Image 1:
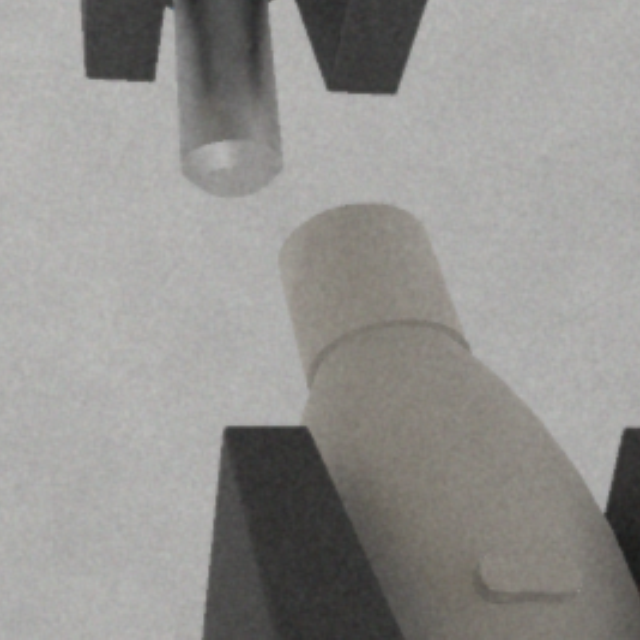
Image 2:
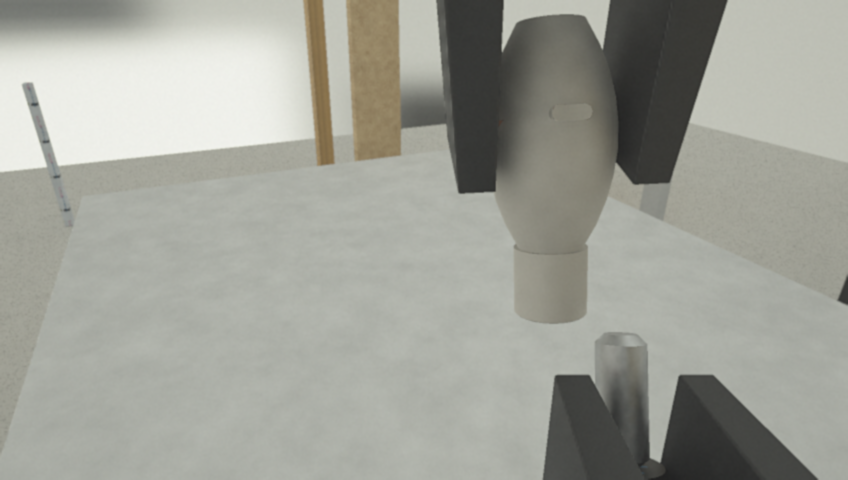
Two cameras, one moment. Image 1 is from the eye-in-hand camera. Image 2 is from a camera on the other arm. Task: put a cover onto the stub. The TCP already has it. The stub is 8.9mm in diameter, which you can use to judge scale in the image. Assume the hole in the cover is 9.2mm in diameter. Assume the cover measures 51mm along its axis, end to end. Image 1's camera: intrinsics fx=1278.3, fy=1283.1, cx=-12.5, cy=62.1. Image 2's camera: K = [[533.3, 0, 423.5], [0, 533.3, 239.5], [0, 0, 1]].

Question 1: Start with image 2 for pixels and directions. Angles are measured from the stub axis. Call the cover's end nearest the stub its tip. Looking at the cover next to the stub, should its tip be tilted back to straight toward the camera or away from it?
Its tip should be tilted back toward the camera.
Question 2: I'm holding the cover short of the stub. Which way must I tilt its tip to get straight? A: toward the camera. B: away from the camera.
A
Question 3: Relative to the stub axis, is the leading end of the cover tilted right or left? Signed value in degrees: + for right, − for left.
-2
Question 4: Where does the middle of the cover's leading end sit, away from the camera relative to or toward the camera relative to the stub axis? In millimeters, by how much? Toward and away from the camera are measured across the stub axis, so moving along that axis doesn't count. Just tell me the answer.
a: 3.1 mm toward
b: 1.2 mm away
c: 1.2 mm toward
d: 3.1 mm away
b
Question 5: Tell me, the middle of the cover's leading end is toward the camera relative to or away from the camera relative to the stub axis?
Away
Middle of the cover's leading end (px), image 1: (351, 251)
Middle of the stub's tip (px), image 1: (232, 182)
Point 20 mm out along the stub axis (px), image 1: (248, 407)
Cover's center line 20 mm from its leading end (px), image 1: (413, 451)
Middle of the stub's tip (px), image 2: (620, 333)
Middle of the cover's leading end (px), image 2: (550, 311)
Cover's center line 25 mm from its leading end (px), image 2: (550, 178)
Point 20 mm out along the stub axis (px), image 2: (618, 222)
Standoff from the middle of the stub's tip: 3.6 mm
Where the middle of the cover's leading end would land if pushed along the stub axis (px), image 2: (550, 330)
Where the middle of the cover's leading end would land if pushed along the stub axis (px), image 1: (347, 215)
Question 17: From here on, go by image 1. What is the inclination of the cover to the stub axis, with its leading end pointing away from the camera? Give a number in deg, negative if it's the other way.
14
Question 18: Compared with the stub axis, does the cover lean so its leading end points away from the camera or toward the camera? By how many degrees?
14° away
